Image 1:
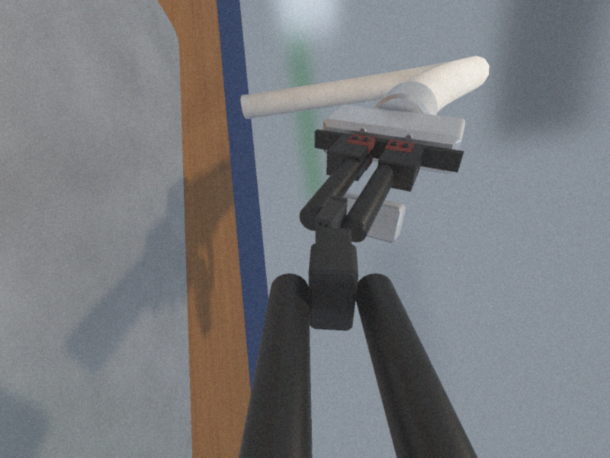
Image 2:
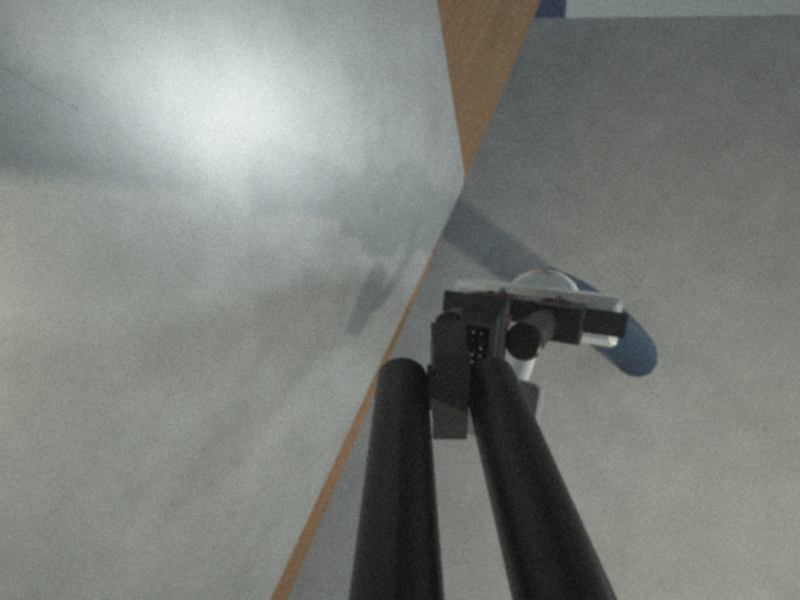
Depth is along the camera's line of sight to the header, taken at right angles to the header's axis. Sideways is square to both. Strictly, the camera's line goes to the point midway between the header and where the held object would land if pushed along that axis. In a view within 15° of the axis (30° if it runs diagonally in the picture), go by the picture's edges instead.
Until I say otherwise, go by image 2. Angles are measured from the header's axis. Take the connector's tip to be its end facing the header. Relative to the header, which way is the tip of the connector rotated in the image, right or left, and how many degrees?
Left, 20 degrees

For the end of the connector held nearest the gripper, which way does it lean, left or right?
right

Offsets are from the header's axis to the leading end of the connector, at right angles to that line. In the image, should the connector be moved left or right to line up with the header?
Right

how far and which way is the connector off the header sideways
8.5 mm left

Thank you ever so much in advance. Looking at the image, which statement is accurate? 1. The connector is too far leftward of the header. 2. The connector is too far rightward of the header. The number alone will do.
1

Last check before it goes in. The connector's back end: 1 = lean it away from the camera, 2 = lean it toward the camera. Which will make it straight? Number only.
1

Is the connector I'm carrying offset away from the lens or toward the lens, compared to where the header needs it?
It's offset toward the lens.

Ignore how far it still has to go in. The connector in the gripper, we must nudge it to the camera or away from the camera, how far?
Away from the camera, 9.5 mm.
